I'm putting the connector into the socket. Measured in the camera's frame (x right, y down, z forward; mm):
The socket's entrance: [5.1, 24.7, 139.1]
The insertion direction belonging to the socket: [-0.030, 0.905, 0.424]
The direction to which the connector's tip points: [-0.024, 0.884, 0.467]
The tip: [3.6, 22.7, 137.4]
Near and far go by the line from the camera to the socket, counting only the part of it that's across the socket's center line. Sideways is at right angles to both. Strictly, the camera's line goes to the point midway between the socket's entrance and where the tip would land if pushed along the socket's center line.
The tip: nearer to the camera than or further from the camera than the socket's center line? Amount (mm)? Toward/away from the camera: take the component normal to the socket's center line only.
0.8 mm nearer

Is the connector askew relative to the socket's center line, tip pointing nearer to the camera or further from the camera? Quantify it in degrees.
3° further

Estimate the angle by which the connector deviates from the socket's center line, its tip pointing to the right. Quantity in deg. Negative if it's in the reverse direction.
0

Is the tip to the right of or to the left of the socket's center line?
left
